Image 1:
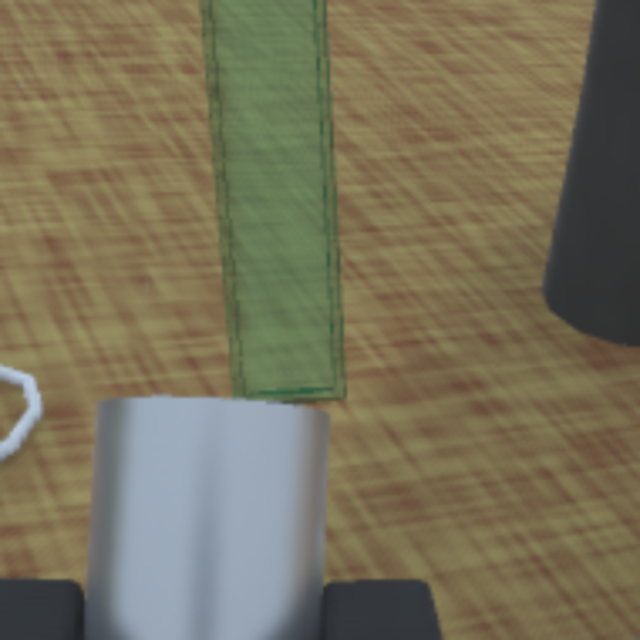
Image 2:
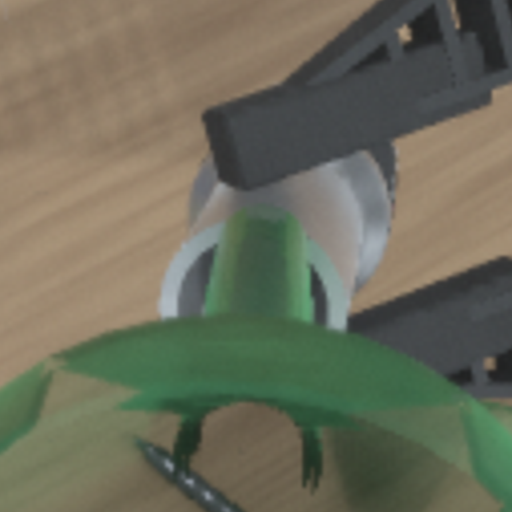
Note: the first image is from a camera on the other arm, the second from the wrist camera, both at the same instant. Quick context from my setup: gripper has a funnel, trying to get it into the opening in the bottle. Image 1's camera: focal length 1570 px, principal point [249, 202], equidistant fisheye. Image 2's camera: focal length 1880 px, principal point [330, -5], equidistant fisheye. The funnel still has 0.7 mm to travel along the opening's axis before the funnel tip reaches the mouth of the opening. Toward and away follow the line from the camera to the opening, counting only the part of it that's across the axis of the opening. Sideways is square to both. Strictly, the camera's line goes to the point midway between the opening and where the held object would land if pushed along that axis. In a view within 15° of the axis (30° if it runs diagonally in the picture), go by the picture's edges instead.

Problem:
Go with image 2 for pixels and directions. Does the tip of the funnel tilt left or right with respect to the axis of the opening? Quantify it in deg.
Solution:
Left, 6 degrees

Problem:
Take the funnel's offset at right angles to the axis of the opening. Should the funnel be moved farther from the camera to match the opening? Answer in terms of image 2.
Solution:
Yes

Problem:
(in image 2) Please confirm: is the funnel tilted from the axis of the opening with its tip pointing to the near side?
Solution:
Yes

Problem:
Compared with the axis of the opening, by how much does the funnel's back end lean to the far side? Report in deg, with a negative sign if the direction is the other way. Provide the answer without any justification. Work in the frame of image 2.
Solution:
+3

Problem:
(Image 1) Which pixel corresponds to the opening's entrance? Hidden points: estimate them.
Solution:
[213, 410]

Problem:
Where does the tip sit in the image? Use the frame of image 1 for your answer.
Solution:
[290, 402]

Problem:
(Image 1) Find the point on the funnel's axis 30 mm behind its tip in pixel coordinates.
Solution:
[265, 34]

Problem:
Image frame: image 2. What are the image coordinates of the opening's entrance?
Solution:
[252, 309]

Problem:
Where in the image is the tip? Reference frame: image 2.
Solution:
[262, 247]

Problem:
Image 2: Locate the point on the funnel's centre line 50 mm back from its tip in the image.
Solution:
[247, 464]

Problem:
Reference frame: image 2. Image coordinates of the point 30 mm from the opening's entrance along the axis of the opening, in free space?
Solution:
[216, 402]

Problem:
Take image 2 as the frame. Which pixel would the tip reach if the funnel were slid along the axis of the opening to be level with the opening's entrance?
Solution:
[263, 245]

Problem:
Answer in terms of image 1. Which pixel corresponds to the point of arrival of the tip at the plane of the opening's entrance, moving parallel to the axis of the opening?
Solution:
[289, 410]
